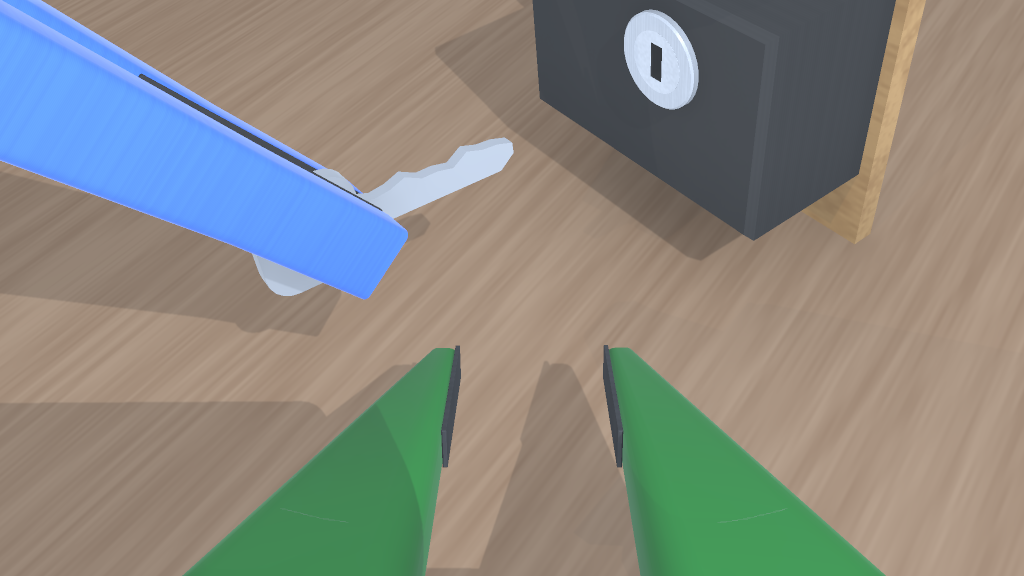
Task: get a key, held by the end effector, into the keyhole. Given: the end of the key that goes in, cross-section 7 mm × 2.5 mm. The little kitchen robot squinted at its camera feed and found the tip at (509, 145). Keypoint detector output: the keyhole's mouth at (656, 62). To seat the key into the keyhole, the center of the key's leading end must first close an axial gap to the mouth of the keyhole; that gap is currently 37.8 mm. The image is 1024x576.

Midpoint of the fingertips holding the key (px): (353, 236)
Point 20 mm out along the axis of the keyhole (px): (577, 102)

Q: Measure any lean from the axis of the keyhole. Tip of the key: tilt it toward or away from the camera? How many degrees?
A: Away, 2°

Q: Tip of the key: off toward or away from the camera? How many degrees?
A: Toward, 2°

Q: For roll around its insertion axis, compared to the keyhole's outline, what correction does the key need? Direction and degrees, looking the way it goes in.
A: Clockwise 6°

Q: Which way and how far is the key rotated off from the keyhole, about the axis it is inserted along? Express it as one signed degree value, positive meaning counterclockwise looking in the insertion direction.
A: +6°
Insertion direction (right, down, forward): [0.80, -0.47, 0.38]
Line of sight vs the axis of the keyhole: 54°
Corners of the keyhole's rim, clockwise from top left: (651, 42), (662, 48), (661, 82), (650, 76)

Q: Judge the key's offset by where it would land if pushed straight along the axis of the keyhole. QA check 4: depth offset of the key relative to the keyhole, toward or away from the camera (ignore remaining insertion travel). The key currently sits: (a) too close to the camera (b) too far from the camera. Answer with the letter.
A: a
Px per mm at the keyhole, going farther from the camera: 3.1
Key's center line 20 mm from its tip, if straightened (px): (415, 193)
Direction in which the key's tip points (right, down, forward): [0.84, -0.42, 0.35]
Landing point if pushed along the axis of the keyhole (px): (665, 65)

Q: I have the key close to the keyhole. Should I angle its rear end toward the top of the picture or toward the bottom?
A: Bottom

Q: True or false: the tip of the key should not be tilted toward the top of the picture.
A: False
